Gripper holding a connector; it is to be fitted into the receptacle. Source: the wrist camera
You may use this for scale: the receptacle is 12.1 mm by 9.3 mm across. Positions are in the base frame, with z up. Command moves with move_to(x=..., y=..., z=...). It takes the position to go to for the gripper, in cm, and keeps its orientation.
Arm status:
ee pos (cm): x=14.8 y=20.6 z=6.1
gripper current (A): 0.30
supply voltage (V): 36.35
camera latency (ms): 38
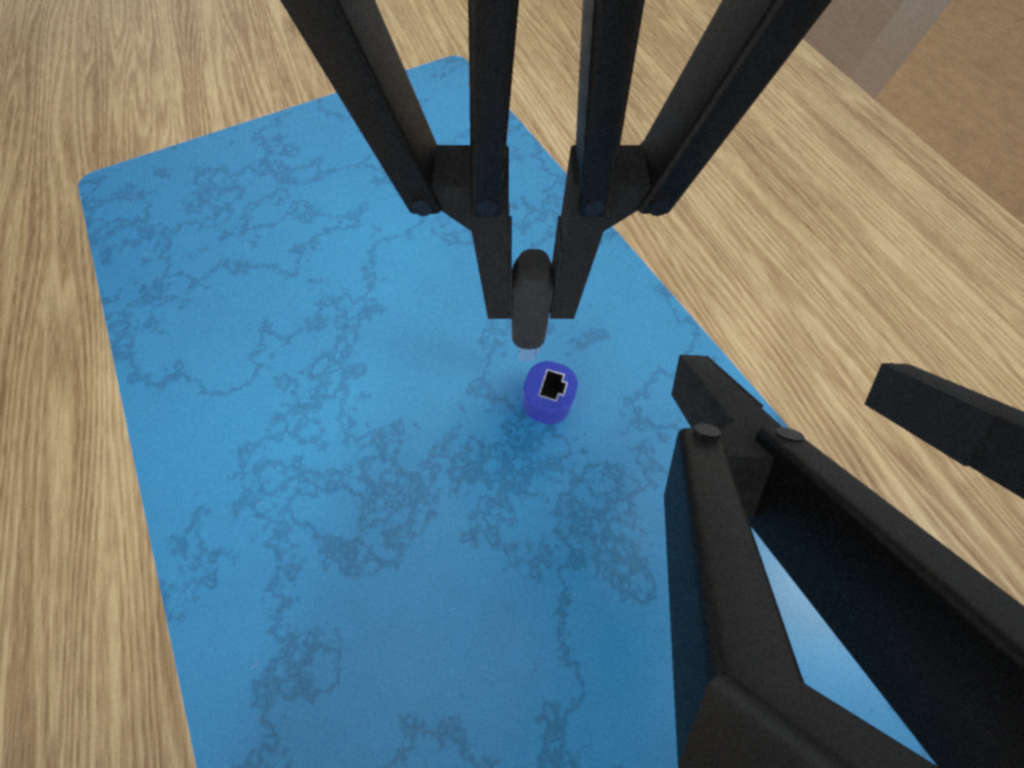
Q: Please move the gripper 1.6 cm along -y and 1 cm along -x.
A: move_to(x=13.8, y=19.0, z=6.1)
